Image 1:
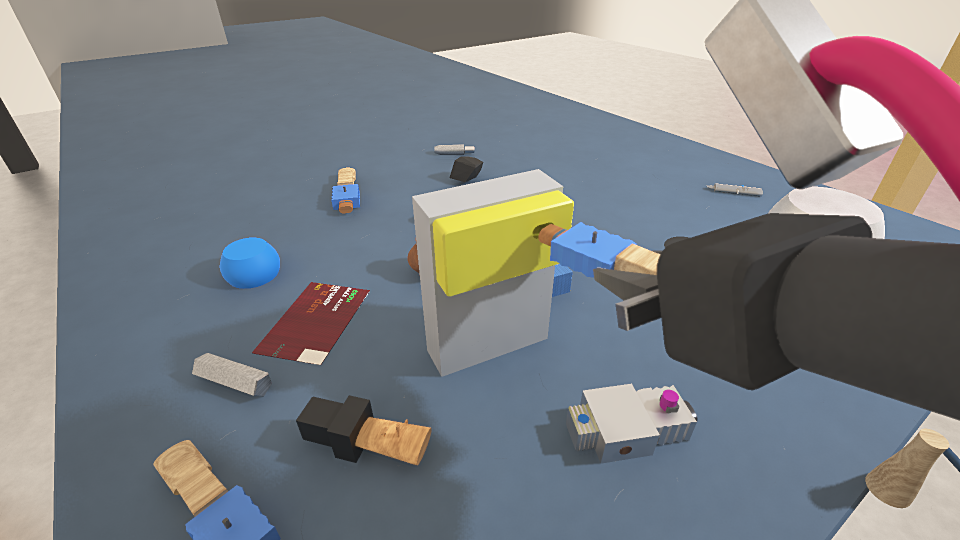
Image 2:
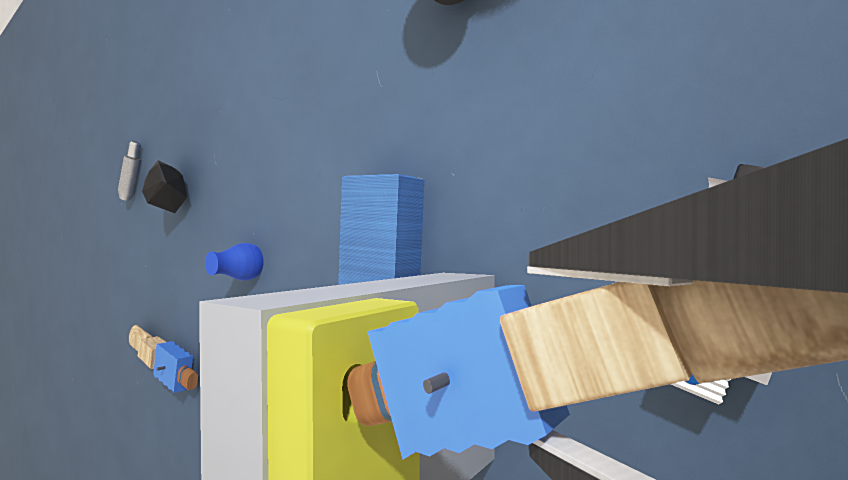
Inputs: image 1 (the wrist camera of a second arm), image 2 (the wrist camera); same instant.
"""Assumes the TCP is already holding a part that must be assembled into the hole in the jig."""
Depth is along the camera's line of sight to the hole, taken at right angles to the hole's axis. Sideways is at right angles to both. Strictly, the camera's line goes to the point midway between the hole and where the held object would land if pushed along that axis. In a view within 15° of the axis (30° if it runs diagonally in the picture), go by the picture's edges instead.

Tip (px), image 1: (545, 232)
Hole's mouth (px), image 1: (543, 230)
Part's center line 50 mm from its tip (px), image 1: (625, 264)
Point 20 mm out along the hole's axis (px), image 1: (563, 247)
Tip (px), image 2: (363, 395)
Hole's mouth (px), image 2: (355, 393)
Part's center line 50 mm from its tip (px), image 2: (543, 351)
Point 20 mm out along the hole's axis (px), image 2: (420, 410)
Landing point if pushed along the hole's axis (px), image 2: (355, 393)
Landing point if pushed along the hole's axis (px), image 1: (543, 230)
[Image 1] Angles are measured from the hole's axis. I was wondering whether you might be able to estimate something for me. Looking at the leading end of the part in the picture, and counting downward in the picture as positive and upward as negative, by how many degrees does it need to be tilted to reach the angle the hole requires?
-16.7°
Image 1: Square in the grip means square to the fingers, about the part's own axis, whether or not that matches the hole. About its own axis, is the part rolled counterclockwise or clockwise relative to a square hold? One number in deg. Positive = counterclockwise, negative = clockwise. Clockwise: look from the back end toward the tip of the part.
0.4
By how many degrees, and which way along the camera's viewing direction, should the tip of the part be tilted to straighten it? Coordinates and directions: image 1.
13.1° away from the camera
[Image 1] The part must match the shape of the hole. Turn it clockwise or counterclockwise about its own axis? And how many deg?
0.0 degrees
